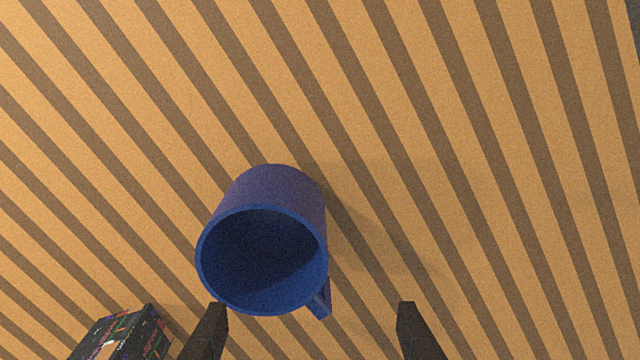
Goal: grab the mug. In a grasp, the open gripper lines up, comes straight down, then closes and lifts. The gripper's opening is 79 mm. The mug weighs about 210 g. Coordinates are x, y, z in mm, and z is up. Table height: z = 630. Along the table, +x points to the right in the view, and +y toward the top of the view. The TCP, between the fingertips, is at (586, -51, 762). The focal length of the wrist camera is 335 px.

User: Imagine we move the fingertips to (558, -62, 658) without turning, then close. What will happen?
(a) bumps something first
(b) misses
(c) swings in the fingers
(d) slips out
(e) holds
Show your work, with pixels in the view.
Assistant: Open fingertips: (224, 228) and (327, 228)
Their height above the table: 28 mm
Way in: a finger hits the mug at (196, 270).
Answer: a

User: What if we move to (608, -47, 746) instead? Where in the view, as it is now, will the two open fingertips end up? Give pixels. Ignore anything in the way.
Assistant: (278, 288) and (433, 287)

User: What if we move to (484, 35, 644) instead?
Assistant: (108, 96) and (223, 97)

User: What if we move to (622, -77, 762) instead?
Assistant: (306, 357) and (464, 356)

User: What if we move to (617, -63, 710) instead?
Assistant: (300, 270) and (426, 270)

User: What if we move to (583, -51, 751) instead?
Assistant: (226, 300) and (385, 299)

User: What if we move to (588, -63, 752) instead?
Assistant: (238, 322) and (393, 321)

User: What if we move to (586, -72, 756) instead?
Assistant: (234, 340) and (390, 339)
